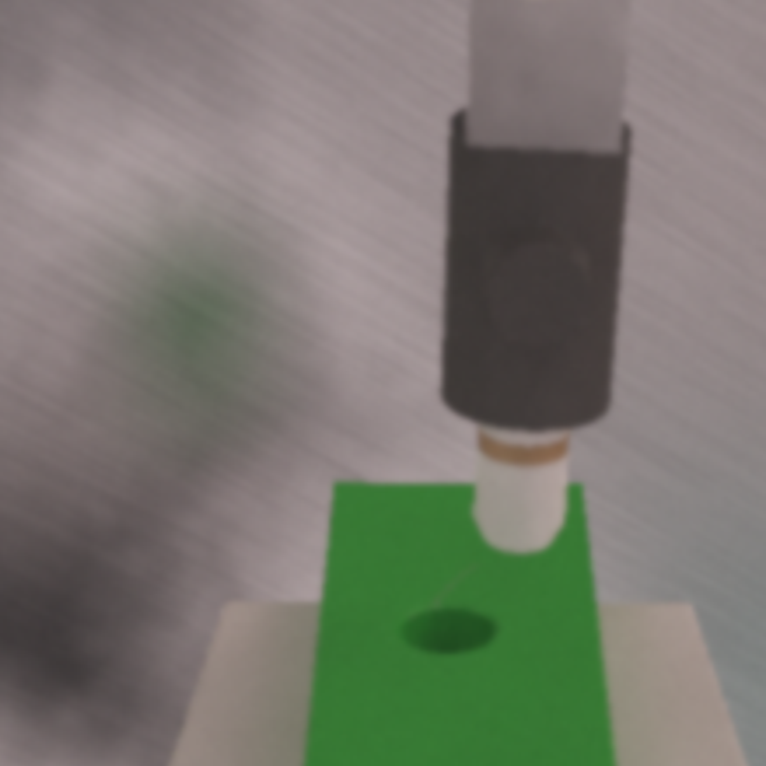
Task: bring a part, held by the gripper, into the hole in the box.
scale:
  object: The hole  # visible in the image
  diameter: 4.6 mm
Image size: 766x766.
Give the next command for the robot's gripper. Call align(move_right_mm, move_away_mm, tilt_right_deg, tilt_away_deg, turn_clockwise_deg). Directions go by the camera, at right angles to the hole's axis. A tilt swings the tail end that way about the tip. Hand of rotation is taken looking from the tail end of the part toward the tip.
align(-3.2, 3.0, -2, 0, 0)
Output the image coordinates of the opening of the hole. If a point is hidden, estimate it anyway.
(448, 627)
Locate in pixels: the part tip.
(517, 536)
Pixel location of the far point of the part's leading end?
(517, 521)
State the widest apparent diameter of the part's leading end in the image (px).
66
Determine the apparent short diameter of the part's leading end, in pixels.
30
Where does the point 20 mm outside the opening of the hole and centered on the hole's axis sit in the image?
(446, 223)
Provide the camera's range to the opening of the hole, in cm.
10.3 cm
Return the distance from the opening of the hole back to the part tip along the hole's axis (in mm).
6.4
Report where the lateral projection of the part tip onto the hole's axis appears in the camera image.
(447, 506)
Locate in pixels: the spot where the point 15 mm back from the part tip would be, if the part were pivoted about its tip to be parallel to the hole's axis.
(522, 215)
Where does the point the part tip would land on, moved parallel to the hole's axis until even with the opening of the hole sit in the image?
(515, 659)
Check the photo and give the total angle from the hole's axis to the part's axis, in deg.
2.1
